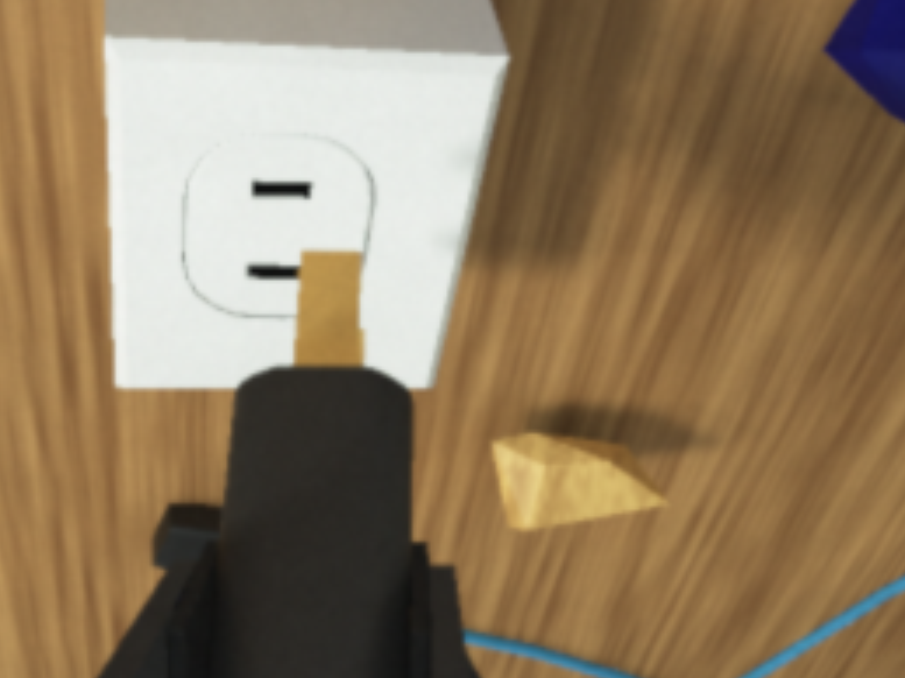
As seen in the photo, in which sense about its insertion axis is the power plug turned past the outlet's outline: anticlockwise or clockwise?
anticlockwise
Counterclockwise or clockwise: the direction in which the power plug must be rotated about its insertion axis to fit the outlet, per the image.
clockwise
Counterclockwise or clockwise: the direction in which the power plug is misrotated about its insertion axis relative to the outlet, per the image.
counterclockwise
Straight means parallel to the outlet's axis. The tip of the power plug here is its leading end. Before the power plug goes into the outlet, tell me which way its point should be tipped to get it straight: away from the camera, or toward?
Away
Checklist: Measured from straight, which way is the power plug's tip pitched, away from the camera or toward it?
The tip is pitched 7° toward the camera.
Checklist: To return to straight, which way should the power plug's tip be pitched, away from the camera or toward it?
The tip should be pitched 7° away from the camera.
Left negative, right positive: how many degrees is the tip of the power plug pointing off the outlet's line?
9°
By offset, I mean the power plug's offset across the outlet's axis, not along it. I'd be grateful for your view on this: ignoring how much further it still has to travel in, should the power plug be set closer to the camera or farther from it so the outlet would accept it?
farther
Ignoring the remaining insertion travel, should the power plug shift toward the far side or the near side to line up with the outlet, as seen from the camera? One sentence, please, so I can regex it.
It should shift toward the far side.
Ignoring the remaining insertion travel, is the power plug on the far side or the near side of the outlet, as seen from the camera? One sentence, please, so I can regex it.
It is on the near side.
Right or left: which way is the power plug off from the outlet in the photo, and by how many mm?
Right, 5.5 mm
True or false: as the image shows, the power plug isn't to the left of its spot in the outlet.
True
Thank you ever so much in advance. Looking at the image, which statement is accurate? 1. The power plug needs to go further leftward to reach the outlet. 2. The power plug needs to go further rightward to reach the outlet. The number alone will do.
1
